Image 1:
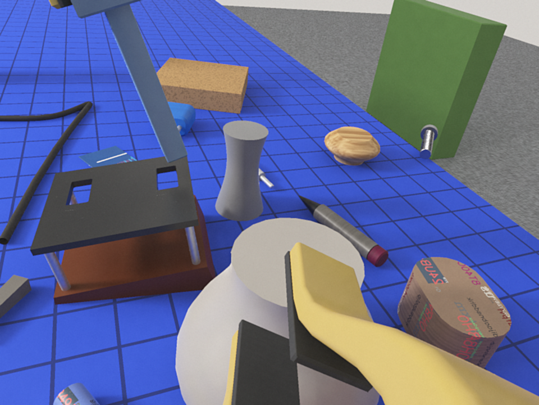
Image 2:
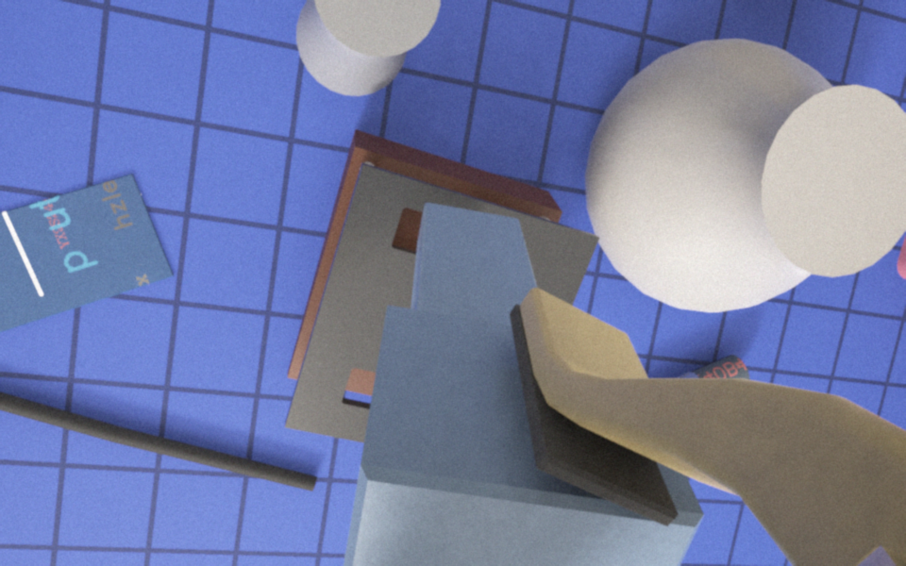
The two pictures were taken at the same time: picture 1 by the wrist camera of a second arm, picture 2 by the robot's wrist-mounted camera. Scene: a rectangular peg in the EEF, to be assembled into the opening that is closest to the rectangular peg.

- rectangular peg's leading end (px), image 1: (174, 153)
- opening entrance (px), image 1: (166, 177)
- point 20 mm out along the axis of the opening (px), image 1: (160, 149)
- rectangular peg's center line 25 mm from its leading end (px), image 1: (159, 114)
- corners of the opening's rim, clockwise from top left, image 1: (156, 168), (175, 165), (178, 186), (157, 190)
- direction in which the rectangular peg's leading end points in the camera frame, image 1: [0.24, 0.83, 0.51]
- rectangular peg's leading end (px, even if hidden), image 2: (467, 230)
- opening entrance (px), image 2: (438, 239)
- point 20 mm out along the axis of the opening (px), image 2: (451, 257)
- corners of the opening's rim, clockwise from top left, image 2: (403, 206), (486, 231), (472, 270), (390, 247)
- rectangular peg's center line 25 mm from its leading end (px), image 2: (470, 269)
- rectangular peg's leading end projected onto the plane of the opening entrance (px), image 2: (455, 216)
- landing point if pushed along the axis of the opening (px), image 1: (179, 177)

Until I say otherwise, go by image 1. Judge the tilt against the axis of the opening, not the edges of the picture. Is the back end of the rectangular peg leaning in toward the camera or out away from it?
away

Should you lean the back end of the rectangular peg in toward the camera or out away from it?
toward

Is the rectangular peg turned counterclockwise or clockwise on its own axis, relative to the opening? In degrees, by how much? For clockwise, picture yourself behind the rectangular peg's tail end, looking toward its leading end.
9° counterclockwise

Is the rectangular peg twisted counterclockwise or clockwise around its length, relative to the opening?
counterclockwise

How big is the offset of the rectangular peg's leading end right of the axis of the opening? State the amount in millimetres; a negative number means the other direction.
8

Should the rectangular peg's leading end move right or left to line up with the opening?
left

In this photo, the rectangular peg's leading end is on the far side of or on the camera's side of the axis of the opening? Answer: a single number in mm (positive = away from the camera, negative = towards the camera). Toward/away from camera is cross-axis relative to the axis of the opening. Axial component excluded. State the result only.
-3

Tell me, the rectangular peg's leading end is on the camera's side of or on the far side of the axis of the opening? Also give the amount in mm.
3 mm to the camera's side

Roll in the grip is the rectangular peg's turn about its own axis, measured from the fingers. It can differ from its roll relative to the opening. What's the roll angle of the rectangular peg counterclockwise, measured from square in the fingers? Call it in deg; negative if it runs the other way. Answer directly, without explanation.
18
